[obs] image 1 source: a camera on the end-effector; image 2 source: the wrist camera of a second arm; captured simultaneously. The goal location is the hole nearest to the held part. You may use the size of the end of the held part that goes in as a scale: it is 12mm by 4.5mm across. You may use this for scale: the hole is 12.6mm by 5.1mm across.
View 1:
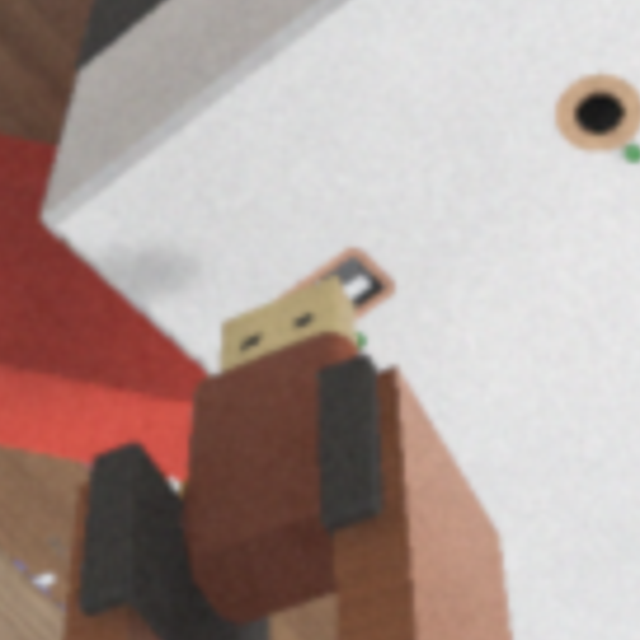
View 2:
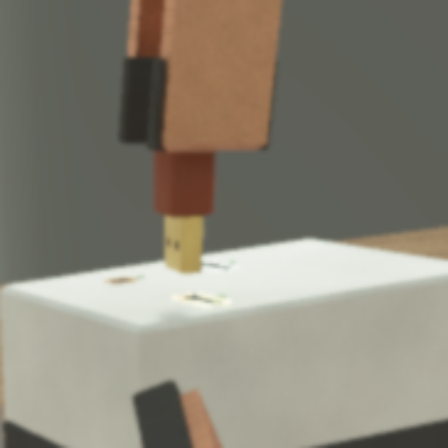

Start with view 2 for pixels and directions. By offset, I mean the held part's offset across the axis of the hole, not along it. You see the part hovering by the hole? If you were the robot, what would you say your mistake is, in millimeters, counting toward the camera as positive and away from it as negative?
+2.6 mm
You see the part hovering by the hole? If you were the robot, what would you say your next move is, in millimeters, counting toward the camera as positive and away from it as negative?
-2.6 mm
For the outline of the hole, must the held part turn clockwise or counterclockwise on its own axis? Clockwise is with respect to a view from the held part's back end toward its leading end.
counterclockwise
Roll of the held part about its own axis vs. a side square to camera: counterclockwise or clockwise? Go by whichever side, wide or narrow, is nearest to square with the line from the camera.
counterclockwise
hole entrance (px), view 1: (321, 305)
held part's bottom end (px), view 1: (288, 315)
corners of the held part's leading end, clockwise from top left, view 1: (220, 320), (336, 273), (357, 309), (242, 355)
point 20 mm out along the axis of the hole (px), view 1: (318, 429)
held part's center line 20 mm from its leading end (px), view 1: (285, 445)
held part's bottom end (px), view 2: (182, 270)
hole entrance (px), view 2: (201, 300)
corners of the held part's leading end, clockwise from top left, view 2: (164, 267), (184, 265), (202, 273), (181, 275)
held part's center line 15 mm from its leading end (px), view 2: (183, 198)
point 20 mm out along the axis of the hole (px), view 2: (202, 205)
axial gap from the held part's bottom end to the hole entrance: 7.1 mm
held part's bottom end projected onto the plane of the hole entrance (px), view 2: (182, 303)
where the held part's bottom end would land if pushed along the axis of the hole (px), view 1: (290, 274)
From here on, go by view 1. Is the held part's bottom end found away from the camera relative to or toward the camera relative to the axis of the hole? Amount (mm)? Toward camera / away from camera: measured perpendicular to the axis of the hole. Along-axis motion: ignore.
3.5 mm toward
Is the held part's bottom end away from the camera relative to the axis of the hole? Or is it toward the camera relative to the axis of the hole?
toward
